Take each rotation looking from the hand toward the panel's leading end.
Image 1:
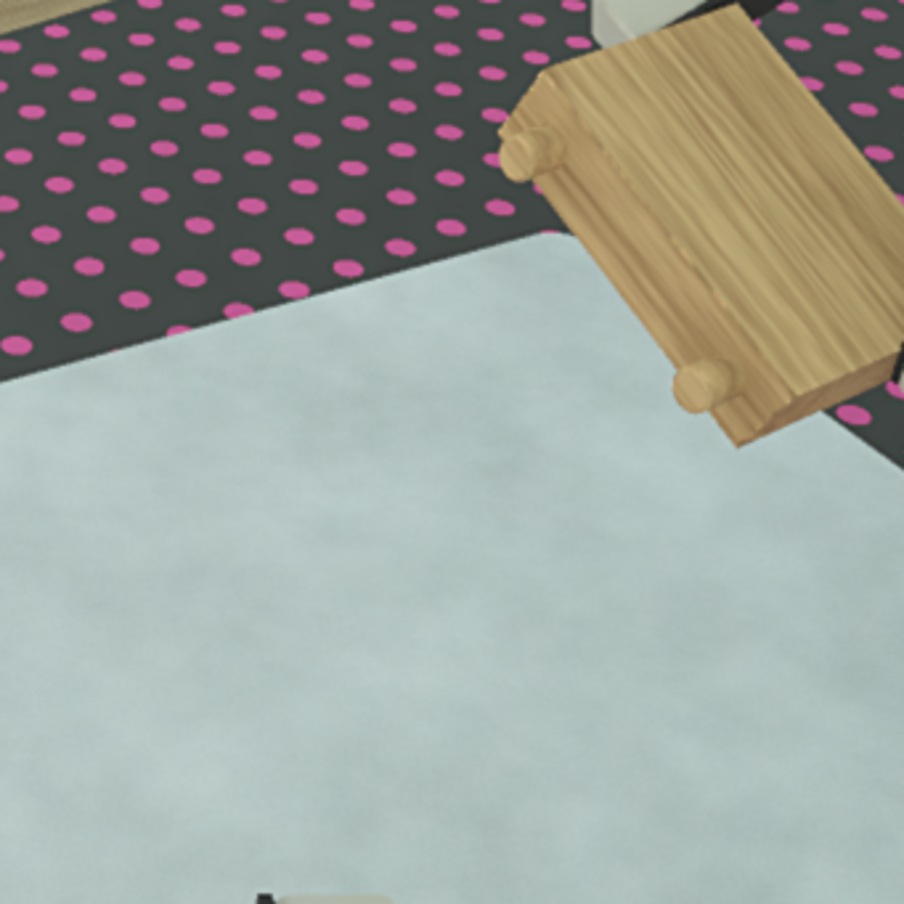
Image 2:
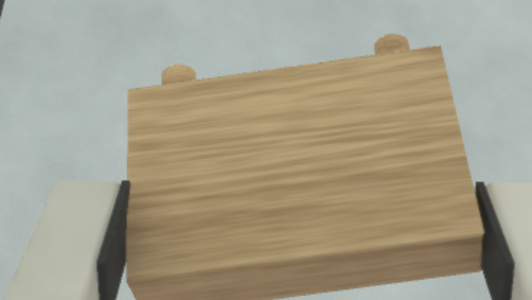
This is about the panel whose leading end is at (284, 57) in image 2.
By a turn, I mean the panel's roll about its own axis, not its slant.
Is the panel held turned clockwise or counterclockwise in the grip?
Counterclockwise
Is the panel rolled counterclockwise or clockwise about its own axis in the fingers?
Counterclockwise
